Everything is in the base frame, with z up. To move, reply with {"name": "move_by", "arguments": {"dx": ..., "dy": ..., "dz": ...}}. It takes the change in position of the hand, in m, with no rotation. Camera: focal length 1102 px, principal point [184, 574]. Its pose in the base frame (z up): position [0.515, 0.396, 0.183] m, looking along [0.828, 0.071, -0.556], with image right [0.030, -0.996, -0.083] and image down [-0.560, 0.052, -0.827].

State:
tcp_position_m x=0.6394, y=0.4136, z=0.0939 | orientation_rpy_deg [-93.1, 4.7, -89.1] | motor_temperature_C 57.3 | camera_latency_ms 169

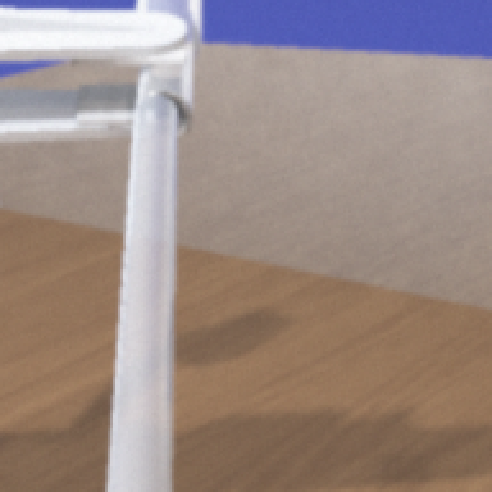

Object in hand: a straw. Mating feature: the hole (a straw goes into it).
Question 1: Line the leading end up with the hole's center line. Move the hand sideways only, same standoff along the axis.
{"name": "move_by", "arguments": {"dx": 0.0011, "dy": -0.0012, "dz": -0.0047}}
